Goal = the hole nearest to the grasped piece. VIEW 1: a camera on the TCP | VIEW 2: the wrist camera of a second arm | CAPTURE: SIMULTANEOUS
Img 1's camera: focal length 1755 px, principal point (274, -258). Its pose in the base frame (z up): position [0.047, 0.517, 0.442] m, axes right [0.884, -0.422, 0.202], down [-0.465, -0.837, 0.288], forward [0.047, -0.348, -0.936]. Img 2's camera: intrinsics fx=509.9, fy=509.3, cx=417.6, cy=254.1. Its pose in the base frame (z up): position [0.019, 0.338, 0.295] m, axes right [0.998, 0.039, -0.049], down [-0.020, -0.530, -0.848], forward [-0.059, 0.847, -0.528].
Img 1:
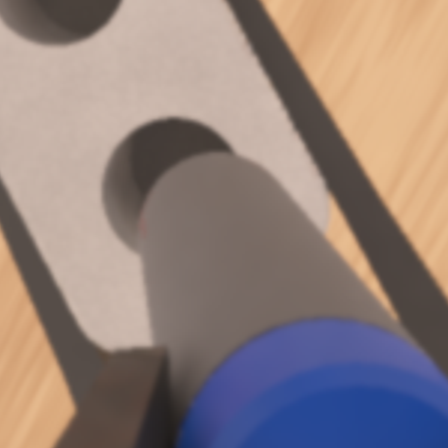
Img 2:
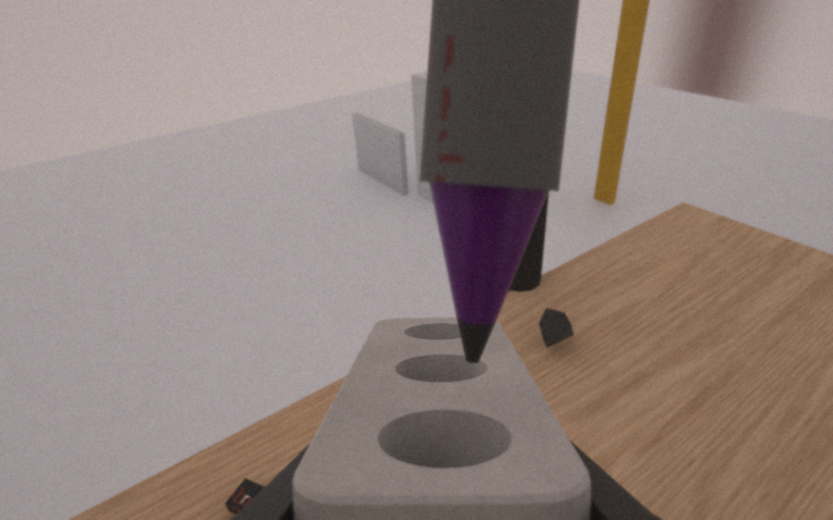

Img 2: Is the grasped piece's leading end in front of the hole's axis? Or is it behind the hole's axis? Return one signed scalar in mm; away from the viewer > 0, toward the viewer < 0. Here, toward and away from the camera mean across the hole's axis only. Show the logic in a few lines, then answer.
Leading end at (472, 360), hole at (444, 435)
Gap along the axis ≈ 12.0 mm
Pushed straight in, it lands at (473, 443)
Its miss has a component of 8.2 px toward the viewer
Scale that way ≈ 3.04 px/mm
Offset = 8.2 / 3.04 = 2.7 mm
Answer: -2.7

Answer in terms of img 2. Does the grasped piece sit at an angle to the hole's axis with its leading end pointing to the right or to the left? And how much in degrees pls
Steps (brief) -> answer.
Leading end at (472, 360)
30 mm back along its center line: (491, 144)
If it were straight, that would be at (468, 144)
The difference has a component of 22.5 px to the right
At about 7.5 px/mm, that's 22.5 / 7.5 = 3.0 mm
Its rear end leans asin(3.0 / 30) = 6° that way, so its leading end points to the left
Answer: Left, 6 degrees

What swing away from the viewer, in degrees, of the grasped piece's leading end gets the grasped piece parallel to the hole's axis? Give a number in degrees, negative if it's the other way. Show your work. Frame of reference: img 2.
If it were straight, the grasped piece would be seen about 74° from end-on
It's seen about 71° from end-on
Its rear end leans 74 - 71 = 3° toward the viewer, so its leading end points away from the viewer
Answer: -3
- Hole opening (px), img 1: (173, 190)
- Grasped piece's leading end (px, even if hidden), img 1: (205, 205)
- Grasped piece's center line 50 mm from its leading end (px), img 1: (234, 270)
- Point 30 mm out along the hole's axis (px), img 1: (155, 221)
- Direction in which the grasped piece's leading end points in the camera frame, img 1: [-0.10, 0.13, 0.99]
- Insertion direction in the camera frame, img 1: [0.01, 0.13, 0.99]
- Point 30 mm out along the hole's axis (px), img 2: (439, 233)
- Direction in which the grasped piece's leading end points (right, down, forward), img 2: [-0.07, 0.99, 0.14]
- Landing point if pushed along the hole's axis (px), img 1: (210, 193)
